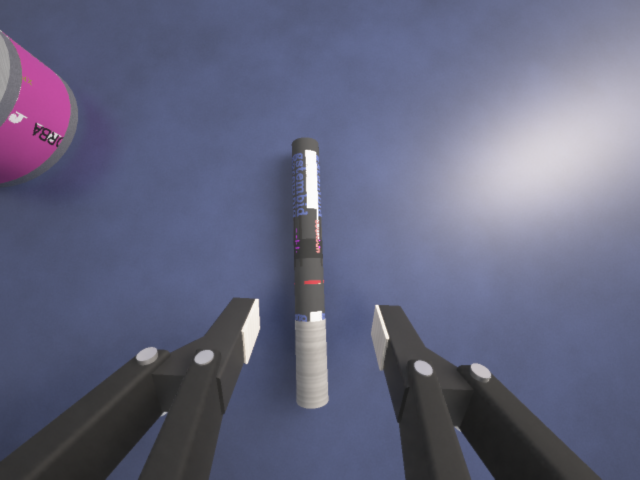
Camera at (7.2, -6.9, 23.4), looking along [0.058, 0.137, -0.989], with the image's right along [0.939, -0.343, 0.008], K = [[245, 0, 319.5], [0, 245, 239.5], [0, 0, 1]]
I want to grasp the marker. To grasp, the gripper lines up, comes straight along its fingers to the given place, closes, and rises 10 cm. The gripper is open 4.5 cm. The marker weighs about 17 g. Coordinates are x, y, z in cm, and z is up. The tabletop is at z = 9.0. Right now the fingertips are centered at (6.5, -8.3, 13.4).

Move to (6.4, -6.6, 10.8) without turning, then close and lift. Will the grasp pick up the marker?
No

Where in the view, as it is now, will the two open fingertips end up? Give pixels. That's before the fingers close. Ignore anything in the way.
(258, 273) and (346, 277)
